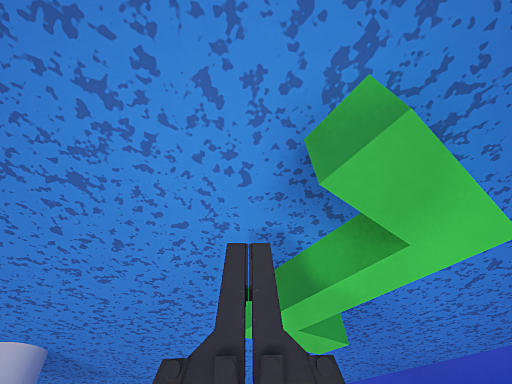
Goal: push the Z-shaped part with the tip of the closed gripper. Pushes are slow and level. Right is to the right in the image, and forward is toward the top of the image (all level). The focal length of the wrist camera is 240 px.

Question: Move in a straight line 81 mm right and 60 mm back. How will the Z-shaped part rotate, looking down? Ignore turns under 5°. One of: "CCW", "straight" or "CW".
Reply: straight

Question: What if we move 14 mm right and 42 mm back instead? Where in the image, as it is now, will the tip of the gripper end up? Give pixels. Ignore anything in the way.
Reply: [275, 295]

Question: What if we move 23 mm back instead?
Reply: [249, 279]

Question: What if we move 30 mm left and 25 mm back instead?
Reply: [192, 282]

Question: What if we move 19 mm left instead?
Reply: [206, 253]

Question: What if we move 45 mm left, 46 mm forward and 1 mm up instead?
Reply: [100, 173]
